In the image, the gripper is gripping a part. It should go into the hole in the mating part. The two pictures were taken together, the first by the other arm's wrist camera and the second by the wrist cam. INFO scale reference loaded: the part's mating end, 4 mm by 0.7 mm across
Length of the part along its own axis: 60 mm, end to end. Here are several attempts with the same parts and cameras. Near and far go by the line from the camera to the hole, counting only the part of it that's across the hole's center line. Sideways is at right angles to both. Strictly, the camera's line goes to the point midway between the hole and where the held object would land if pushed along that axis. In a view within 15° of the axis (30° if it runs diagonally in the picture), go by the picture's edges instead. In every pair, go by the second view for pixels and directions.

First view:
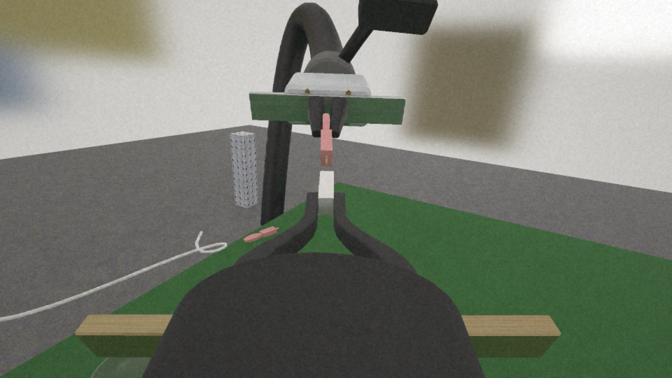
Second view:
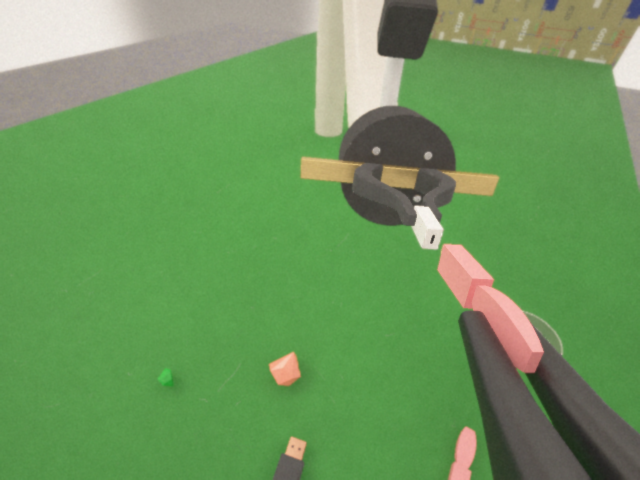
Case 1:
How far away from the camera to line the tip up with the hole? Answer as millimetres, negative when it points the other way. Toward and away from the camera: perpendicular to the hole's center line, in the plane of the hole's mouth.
+1
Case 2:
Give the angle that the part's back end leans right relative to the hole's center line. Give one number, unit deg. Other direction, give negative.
+5
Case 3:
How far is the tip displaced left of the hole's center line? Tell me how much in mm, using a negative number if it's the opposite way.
-1
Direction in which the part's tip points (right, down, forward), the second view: [0.00, -0.41, 0.91]

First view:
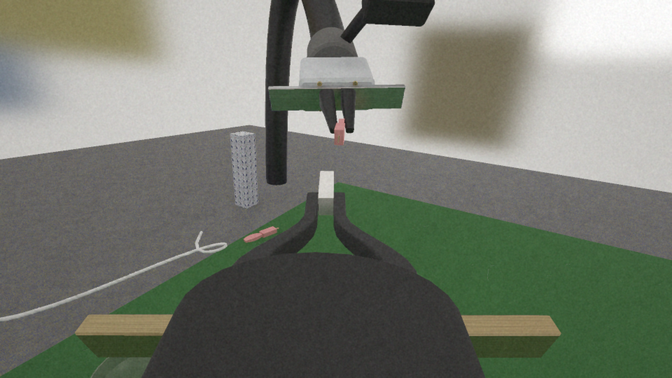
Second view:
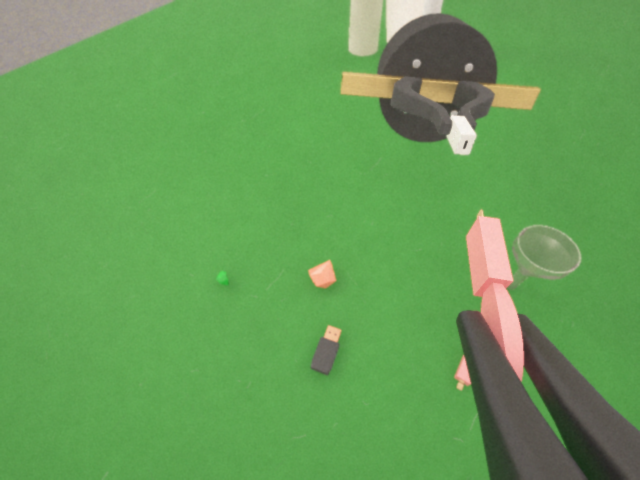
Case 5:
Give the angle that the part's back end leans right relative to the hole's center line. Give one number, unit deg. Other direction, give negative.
-10
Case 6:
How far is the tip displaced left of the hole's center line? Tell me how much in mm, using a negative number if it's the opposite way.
+7
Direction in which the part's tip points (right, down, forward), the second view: [0.18, -0.77, 0.61]
